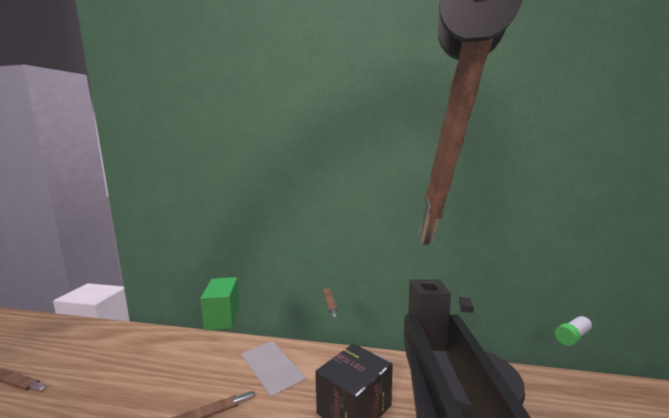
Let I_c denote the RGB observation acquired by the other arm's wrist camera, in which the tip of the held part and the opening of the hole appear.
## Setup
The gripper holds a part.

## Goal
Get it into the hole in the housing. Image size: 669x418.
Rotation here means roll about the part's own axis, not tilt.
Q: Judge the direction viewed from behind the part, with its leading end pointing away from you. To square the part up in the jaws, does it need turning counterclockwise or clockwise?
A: clockwise
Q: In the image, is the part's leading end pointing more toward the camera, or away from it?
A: away
